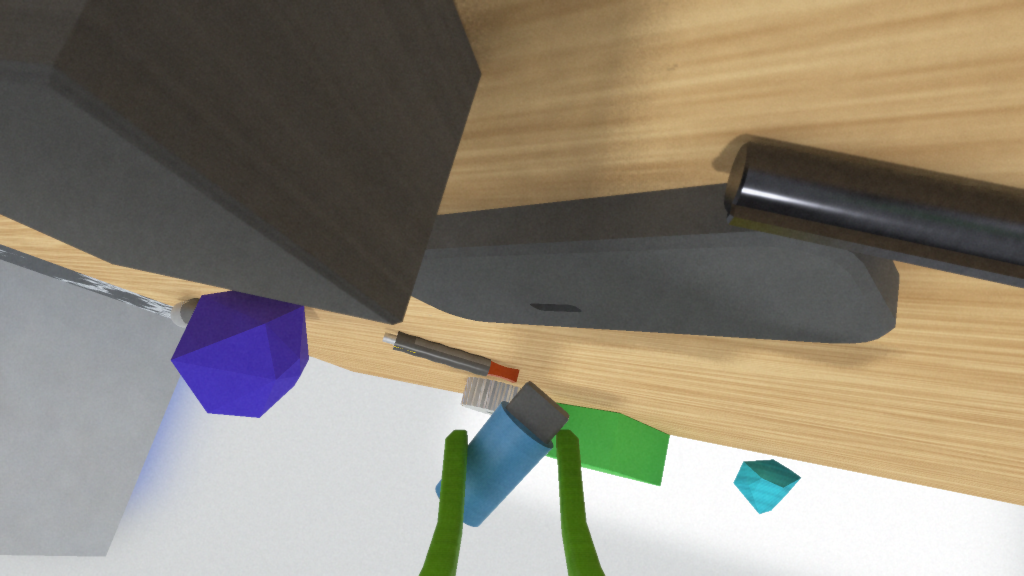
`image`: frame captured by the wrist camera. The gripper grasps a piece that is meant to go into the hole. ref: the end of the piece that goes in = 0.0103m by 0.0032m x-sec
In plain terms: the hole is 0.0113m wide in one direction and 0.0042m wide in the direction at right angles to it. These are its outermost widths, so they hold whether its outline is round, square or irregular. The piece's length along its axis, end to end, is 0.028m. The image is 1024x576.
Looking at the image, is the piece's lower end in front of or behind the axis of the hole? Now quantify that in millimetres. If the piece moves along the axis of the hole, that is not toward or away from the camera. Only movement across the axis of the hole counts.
In front, 1.2 mm
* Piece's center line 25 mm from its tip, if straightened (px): [514, 540]
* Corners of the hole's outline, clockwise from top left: [527, 303], [573, 304], [585, 312], [539, 310]
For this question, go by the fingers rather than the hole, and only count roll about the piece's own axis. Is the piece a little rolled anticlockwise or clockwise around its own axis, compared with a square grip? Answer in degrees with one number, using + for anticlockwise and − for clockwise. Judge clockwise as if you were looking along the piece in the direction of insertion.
15
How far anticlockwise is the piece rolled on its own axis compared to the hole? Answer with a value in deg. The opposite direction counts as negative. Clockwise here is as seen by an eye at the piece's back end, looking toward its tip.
-38
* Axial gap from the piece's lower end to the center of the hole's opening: 17.6 mm
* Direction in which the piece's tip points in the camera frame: [0.62, -0.77, -0.17]
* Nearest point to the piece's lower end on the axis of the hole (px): [533, 396]
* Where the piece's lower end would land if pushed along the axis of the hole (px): [570, 309]
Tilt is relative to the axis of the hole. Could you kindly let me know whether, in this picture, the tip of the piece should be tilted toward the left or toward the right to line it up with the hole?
The tip should be tilted toward the left.
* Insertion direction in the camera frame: [0.25, -0.93, 0.27]
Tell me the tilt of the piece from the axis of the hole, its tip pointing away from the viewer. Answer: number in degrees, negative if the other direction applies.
-24
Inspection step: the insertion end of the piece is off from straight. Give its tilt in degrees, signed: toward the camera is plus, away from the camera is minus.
24°
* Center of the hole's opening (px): [555, 307]
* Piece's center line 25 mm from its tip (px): [466, 495]
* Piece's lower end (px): [548, 399]
